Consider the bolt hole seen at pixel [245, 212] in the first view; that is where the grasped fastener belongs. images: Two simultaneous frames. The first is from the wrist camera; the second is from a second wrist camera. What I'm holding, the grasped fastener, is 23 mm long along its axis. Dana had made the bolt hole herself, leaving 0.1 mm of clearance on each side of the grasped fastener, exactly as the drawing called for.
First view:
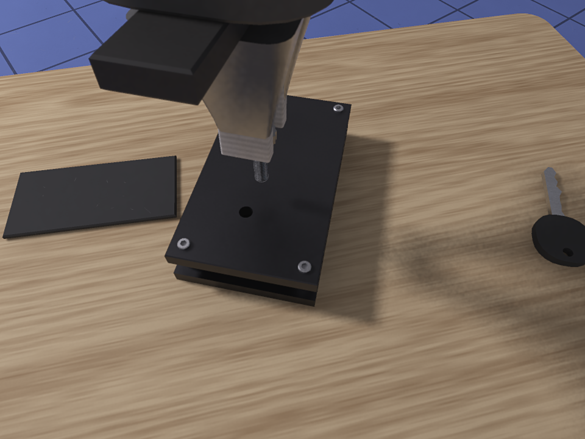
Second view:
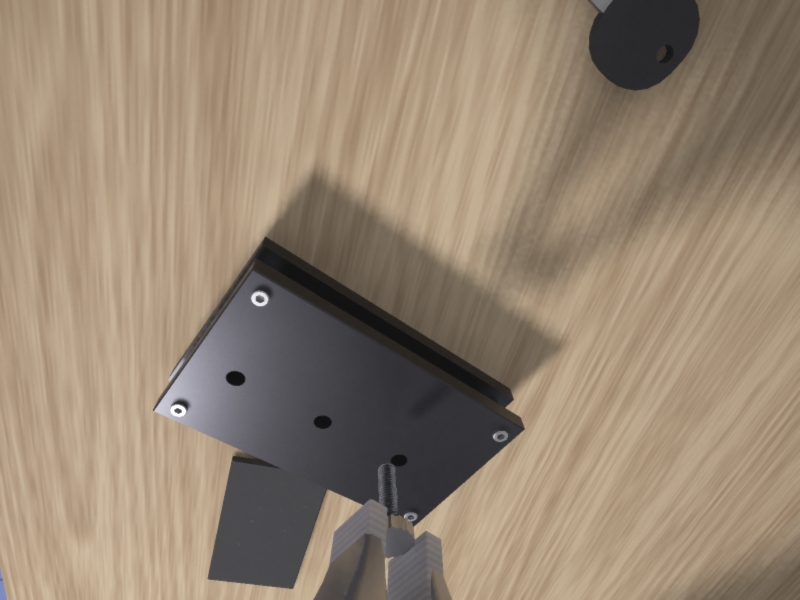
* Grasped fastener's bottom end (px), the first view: (261, 177)
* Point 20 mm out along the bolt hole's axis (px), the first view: (240, 178)
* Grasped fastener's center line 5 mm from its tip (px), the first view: (260, 168)
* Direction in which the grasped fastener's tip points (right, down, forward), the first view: [-0.01, 0.55, 0.83]
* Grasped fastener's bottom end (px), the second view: (386, 468)
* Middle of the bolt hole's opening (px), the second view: (399, 460)
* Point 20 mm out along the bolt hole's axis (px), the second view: (403, 516)
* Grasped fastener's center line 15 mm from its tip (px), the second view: (389, 514)
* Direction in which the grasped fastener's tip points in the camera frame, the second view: [-0.06, -0.50, 0.86]
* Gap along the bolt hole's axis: 0.0111 m
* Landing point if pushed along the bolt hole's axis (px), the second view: (385, 439)
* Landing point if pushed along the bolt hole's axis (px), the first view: (263, 195)
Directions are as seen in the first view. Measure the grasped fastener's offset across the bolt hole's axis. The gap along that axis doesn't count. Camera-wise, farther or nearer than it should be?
Farther
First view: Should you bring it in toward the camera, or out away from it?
In toward the camera
